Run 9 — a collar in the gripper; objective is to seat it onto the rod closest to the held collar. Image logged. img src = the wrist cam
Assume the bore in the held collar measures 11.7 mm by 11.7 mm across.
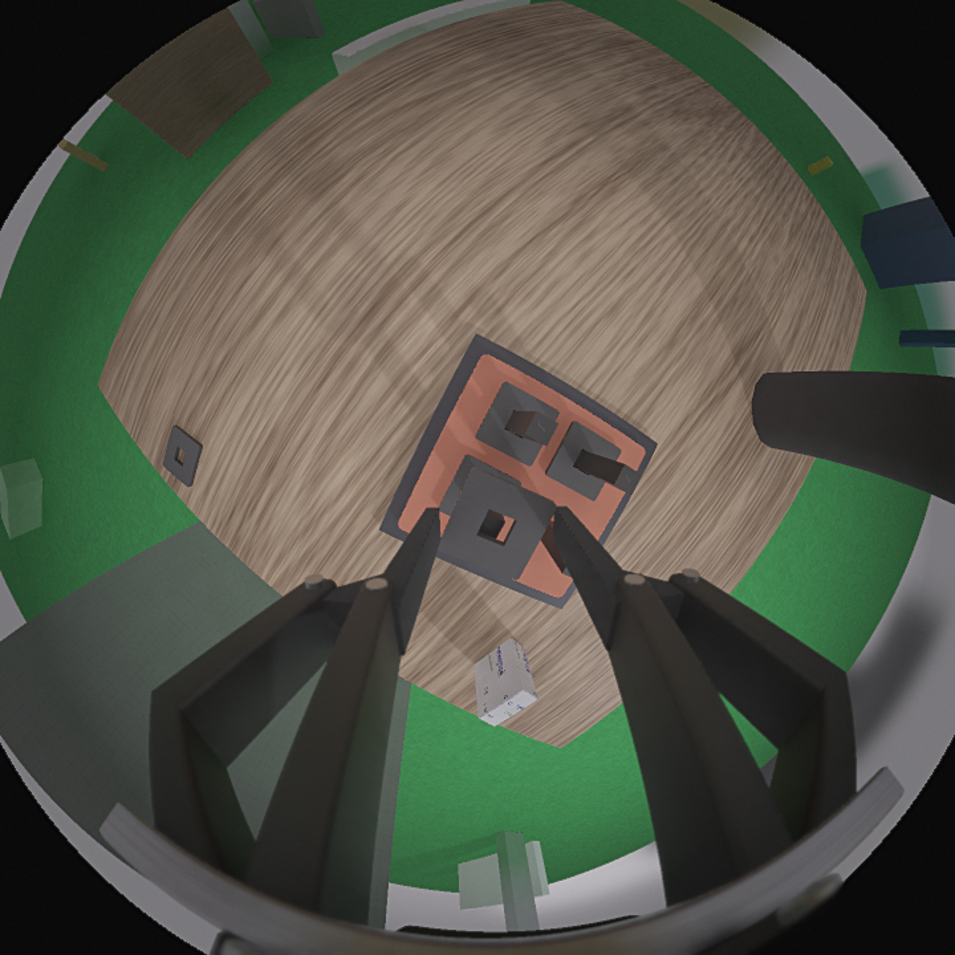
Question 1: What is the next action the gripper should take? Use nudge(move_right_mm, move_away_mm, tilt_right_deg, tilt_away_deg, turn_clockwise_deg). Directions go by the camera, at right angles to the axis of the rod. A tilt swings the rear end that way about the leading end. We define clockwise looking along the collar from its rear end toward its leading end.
nudge(-3.3, 2.2, 5, 0, 4)
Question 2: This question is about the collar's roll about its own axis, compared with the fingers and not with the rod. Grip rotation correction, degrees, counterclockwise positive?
+24°
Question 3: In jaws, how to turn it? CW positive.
-24°
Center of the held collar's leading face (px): (496, 523)
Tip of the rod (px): (488, 527)
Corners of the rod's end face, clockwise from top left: (483, 511), (505, 522), (493, 543), (471, 533)
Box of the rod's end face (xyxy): [471, 511, 505, 543]
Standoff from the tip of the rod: 4.6 mm
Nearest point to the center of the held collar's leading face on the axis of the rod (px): (489, 531)
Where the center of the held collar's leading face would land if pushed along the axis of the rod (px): (494, 520)
